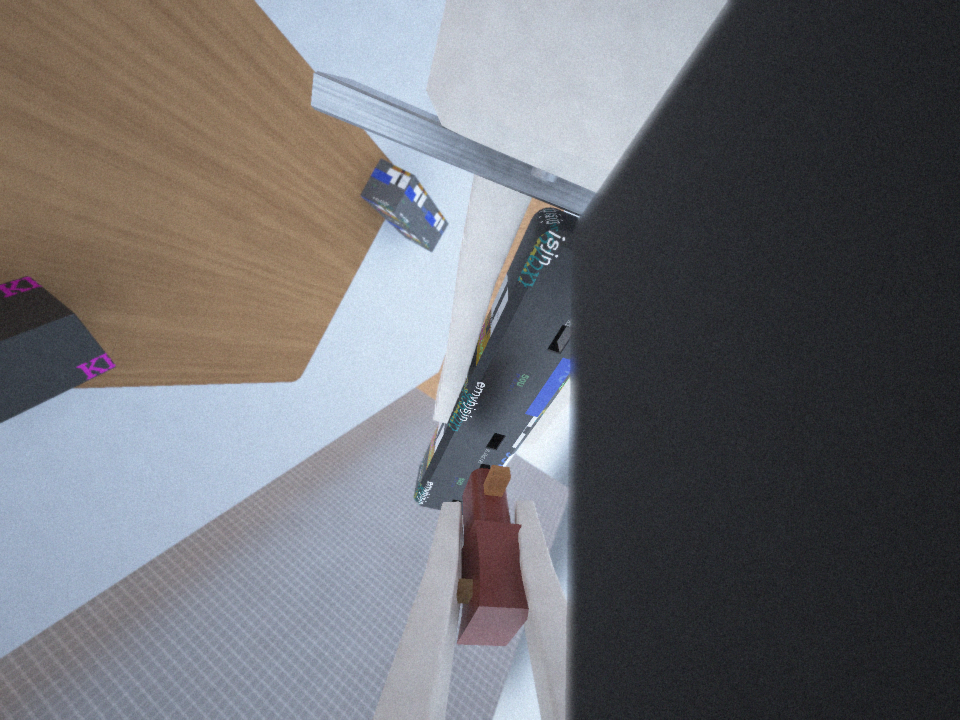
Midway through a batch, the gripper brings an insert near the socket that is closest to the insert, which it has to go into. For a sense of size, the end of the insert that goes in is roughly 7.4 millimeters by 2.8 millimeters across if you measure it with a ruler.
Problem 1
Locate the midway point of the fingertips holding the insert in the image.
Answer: (488, 521)

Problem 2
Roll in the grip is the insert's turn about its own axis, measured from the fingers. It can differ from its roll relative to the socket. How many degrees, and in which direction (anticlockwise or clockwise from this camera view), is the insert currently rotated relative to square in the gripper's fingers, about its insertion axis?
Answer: 17°, clockwise

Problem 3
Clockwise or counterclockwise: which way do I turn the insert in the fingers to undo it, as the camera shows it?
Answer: counterclockwise

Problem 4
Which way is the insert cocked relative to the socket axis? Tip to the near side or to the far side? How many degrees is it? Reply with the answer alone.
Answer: 6 deg to the far side

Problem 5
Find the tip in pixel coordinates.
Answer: (482, 471)

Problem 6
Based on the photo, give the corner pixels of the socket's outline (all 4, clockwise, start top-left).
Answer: (495, 433), (505, 436), (495, 449), (486, 447)

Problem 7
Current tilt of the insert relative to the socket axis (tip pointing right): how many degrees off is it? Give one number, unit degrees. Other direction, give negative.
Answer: -5

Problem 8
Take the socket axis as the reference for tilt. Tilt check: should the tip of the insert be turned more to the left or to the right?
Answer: right

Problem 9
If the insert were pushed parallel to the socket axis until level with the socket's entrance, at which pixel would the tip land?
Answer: (483, 444)

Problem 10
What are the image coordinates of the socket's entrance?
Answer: (495, 441)
